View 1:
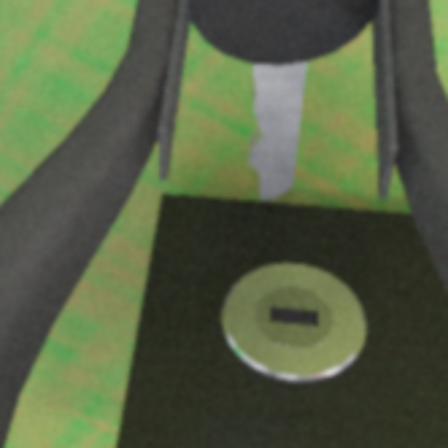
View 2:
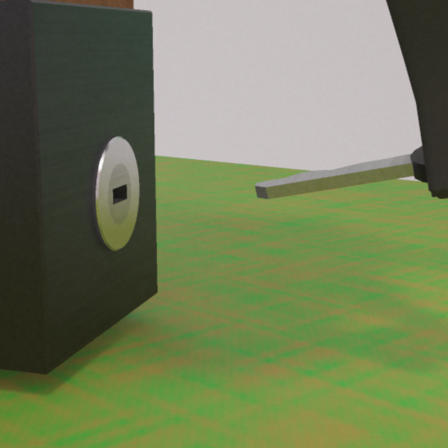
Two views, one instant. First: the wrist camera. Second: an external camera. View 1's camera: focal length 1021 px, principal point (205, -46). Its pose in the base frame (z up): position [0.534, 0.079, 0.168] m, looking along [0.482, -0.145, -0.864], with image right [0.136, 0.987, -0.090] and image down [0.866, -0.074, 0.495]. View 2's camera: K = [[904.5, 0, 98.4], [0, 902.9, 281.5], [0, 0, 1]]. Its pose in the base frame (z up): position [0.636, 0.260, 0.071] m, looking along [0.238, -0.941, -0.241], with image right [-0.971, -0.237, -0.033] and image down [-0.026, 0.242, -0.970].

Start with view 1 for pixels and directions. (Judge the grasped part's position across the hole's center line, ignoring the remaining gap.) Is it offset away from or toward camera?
Toward
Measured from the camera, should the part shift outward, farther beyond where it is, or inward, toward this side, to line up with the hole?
Outward
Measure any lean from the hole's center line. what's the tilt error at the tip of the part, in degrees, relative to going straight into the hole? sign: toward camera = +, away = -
-10.8°
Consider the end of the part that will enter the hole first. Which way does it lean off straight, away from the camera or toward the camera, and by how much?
Away from the camera, 10.8°
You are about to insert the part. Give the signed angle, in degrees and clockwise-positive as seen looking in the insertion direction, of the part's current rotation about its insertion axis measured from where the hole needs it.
-8.7°
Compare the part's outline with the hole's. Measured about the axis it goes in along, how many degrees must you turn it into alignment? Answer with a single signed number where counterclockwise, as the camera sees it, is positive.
-8.7 degrees
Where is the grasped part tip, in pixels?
(266, 192)
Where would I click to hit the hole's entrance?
(294, 316)
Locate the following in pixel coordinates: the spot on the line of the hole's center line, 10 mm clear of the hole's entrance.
(298, 276)
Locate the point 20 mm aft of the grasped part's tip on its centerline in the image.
(273, 111)
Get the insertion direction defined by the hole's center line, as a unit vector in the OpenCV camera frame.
[-0.02, 0.87, 0.50]
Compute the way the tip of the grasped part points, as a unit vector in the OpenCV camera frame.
[-0.01, 0.76, 0.65]
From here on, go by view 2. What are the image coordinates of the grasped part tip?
(257, 190)
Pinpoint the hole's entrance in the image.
(119, 194)
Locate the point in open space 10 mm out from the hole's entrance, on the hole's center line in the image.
(162, 195)
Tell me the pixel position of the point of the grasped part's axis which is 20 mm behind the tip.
(350, 174)
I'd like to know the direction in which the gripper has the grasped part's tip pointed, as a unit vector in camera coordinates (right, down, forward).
[-0.90, 0.12, 0.43]
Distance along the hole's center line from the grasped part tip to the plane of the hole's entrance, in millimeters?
29.5 mm
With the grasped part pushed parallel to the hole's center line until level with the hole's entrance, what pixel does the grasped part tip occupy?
(130, 186)
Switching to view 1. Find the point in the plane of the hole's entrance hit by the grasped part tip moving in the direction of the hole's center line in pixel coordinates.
(257, 316)
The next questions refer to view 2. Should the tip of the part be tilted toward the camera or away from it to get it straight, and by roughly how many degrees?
Toward the camera, 2.0°
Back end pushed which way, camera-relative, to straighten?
Away from the camera.
